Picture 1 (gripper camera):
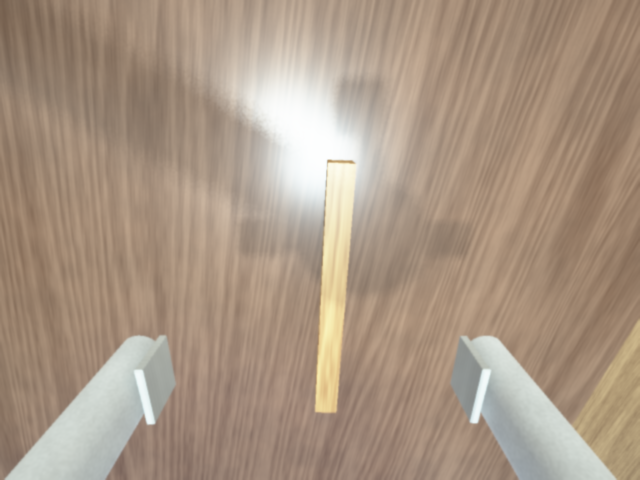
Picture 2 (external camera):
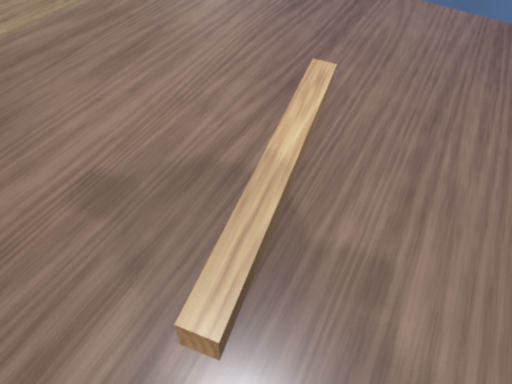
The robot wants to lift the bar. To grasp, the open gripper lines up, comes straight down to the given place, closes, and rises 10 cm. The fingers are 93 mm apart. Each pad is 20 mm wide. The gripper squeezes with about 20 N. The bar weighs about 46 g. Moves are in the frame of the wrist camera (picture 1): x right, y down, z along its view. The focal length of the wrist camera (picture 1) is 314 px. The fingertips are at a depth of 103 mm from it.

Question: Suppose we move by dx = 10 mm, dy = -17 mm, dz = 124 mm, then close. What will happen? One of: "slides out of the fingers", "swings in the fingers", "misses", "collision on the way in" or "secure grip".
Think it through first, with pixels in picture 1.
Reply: Open fingertips: [266, 270] and [394, 270]
Their height above the table: 12 mm
Way in: clear.
The fingers overlap it by 10 mm from their tips.
Width at the pads: 17 mm
Once gripped, the pads press on it head-on.
Weight: about 46 g
Center of mass: [331, 299], 25 mm horizontally from the middle of where it's gripped
The pads can hold that.
Answer: secure grip

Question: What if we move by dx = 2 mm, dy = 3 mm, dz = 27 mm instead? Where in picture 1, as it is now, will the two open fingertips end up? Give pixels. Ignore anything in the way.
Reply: [208, 342] and [431, 342]

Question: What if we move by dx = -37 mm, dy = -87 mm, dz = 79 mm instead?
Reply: [172, 158] and [333, 159]
